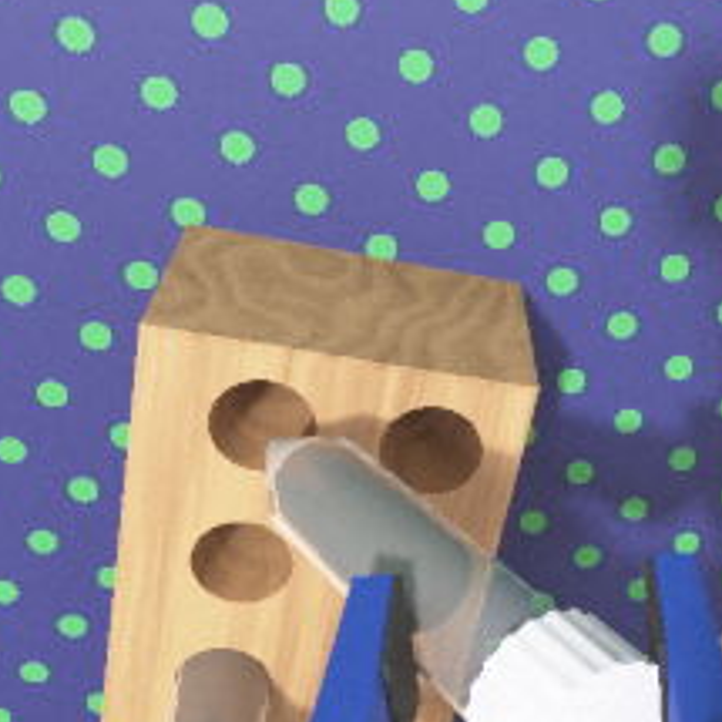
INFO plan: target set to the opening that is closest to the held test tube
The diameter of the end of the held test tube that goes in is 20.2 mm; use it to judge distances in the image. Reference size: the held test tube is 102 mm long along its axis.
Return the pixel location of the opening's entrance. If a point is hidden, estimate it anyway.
(262, 426)
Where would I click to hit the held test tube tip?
(278, 449)
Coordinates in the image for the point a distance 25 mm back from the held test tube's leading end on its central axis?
(337, 503)
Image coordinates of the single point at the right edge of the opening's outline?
(315, 436)
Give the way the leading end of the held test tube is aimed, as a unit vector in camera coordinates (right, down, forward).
[-0.61, -0.33, 0.72]
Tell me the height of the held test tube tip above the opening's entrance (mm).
8.2
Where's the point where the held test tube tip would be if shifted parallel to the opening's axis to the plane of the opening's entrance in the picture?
(283, 428)
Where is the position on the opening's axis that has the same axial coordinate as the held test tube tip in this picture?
(257, 448)
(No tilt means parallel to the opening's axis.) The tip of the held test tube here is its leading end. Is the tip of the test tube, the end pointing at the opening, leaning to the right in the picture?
No
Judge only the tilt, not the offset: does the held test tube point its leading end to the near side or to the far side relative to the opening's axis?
far side
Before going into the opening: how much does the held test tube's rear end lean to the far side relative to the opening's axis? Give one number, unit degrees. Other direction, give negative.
-12
